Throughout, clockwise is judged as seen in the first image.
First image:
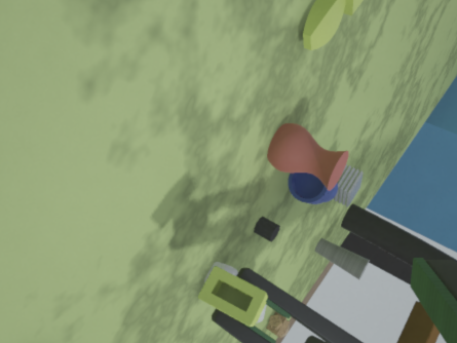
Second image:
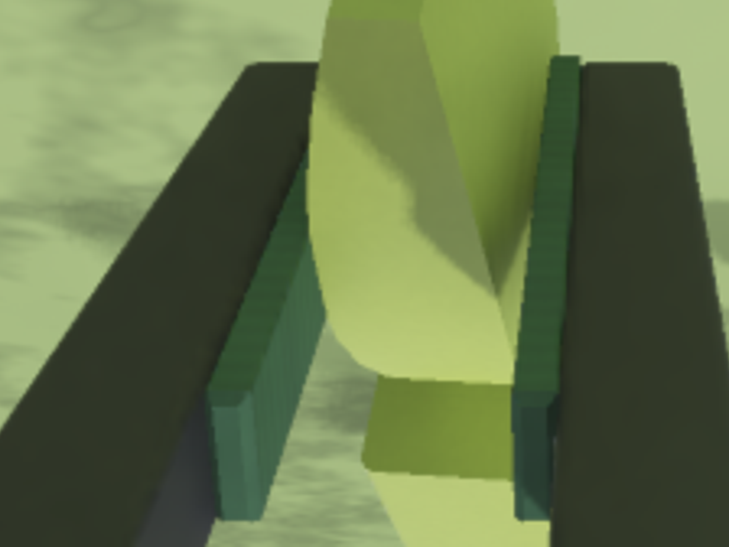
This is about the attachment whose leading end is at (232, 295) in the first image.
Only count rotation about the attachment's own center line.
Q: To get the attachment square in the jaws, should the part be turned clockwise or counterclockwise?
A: Clockwise

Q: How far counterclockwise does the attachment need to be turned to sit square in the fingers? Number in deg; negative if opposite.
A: -5
